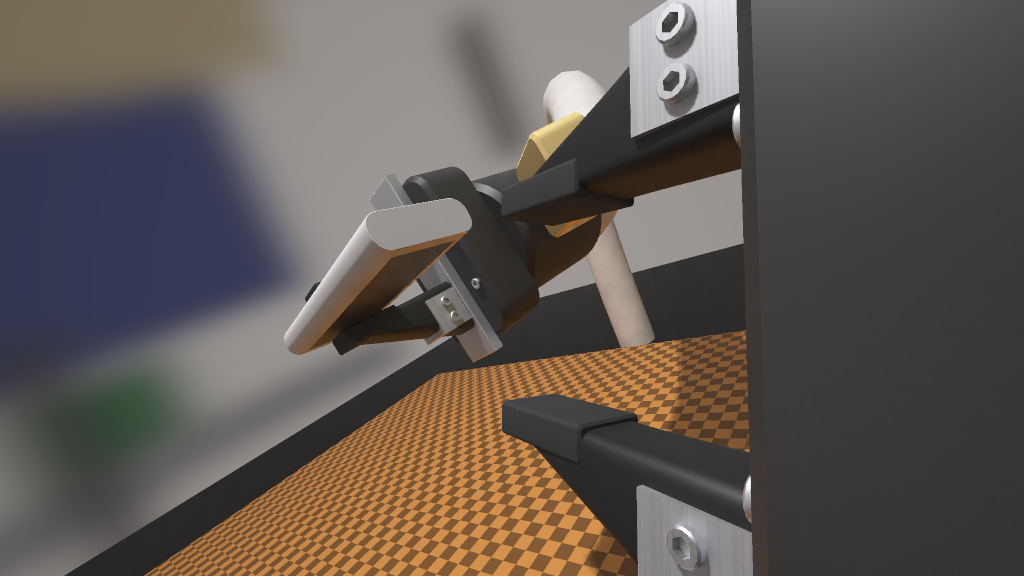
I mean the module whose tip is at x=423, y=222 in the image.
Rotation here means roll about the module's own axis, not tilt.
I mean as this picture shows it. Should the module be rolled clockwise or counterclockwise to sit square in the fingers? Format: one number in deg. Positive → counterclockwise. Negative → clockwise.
+6

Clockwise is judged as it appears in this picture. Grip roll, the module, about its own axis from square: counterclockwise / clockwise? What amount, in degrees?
Clockwise, 6 degrees
